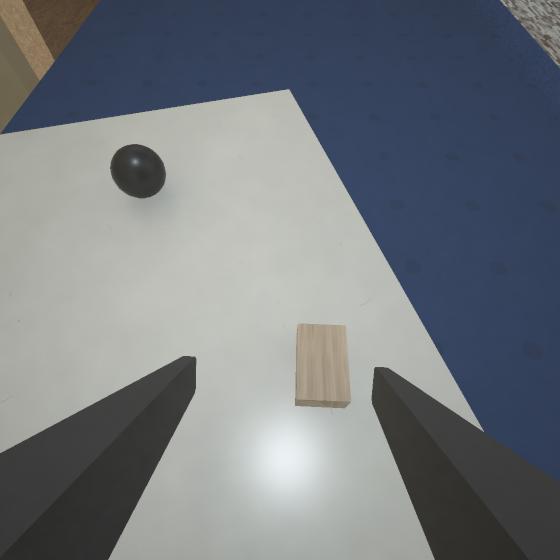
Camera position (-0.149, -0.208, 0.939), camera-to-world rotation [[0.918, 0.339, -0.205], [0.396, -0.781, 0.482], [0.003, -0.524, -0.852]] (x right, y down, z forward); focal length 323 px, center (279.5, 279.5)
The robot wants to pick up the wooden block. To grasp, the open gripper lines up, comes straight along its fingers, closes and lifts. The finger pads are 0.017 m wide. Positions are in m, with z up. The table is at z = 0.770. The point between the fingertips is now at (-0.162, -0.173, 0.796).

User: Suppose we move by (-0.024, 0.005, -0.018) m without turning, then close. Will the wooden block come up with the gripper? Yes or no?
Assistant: No
